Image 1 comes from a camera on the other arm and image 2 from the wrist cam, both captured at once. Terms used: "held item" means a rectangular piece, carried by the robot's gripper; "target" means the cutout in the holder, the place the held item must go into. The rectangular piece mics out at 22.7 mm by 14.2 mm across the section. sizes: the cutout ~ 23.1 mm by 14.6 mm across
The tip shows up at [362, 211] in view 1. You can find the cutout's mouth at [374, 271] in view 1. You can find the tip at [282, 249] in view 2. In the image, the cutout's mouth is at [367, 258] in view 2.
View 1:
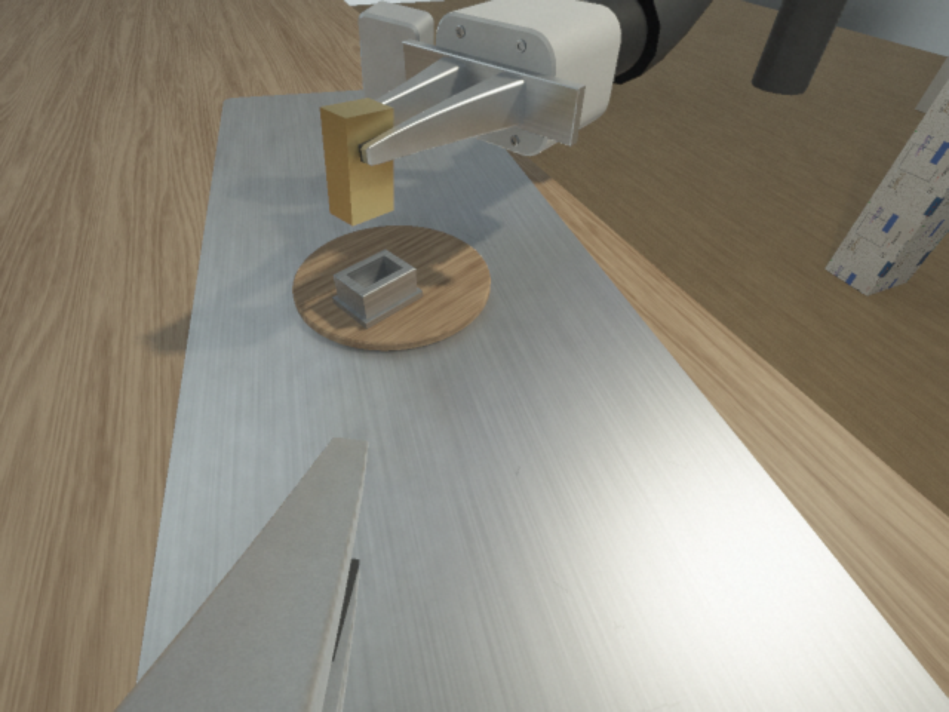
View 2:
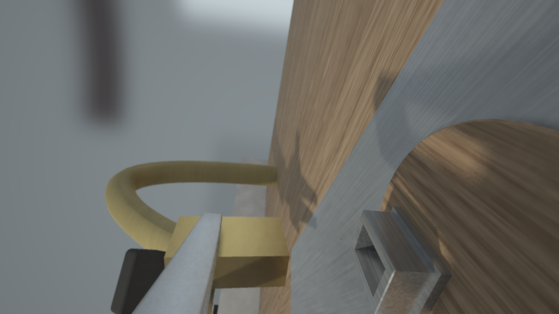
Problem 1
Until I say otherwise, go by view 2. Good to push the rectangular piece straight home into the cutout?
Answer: Not yet. Swing the rectangular piece's tail end 4° up in the image and 3° away from the camera, pivoting on its tip. Twist it 4° clockwise, as seen from its tail end. Shift the rectangular piece 0.0010 m down in the image and 0.0040 m towards the camera. Then push it straight in.
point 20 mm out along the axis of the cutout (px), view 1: [369, 234]
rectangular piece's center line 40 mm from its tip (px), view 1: [357, 110]
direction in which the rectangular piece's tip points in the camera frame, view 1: [-0.11, 0.74, 0.67]
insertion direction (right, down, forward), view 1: [-0.03, 0.70, 0.71]
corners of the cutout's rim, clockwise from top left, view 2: [363, 223], [385, 269], [373, 297], [354, 249]
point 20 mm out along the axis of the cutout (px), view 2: [317, 254]
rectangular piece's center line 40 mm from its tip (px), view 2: [176, 250]
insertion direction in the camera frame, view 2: [0.99, 0.10, 0.09]
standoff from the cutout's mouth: 0.0333 m
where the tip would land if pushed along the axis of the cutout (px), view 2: [363, 255]
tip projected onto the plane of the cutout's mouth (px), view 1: [371, 276]
